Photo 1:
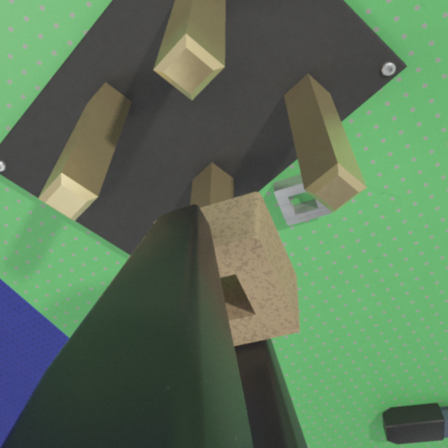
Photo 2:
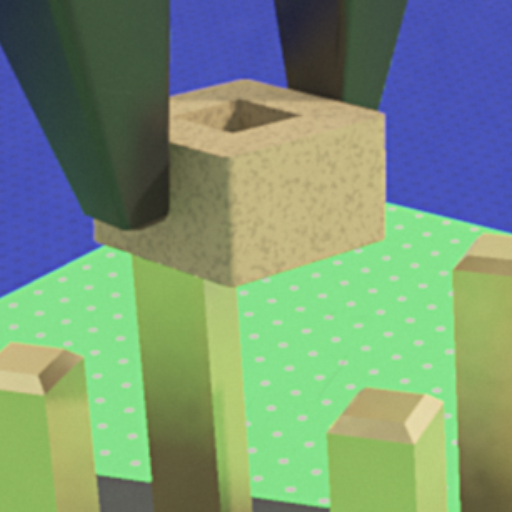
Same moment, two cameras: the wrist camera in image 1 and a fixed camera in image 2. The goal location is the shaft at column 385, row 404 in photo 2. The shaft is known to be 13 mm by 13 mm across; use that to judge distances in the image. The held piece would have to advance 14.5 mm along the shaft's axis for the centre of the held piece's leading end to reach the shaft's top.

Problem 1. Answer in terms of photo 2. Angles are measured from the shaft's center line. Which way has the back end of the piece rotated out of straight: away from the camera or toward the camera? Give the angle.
Away from the camera, 5.6°
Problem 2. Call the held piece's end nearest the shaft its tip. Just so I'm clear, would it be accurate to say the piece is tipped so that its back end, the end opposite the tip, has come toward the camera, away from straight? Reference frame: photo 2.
No
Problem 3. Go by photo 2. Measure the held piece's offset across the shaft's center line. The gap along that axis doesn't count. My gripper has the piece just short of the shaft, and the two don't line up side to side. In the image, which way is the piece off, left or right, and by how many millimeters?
Left, 19 mm
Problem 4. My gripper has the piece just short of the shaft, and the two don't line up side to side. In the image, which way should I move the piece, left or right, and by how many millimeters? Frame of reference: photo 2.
Right, 19 mm
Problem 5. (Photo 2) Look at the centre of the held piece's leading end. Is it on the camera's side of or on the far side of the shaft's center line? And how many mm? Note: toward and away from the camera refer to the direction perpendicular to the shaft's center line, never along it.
Far side, 27 mm
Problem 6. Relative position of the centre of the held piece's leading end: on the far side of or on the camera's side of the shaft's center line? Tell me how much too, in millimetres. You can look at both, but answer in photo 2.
Far side, 27 mm
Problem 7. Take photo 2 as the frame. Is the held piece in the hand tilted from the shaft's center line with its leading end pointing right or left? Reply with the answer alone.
Left
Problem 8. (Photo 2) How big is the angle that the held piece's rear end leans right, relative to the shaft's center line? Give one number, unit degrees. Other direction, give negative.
2.1
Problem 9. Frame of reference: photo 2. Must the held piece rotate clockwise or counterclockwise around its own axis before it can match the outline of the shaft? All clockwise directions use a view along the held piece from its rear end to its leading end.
Counterclockwise
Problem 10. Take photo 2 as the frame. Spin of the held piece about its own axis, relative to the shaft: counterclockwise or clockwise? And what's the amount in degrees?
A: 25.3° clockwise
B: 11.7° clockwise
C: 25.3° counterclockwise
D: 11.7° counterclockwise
A
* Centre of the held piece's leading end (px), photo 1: (226, 250)
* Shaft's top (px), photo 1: (336, 192)
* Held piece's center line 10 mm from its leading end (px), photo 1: (223, 275)
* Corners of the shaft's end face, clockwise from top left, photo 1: (314, 193), (338, 175), (358, 192), (335, 209)
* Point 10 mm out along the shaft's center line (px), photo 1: (343, 215)
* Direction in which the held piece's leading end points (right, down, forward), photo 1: [0.10, -0.48, 0.87]
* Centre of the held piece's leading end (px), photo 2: (240, 240)
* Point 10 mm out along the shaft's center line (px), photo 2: (382, 340)
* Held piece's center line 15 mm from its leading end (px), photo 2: (237, 143)
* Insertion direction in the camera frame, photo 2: [0.03, 0.92, 0.39]
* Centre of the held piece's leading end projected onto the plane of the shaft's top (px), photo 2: (246, 329)
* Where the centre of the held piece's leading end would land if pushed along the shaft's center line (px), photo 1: (226, 216)
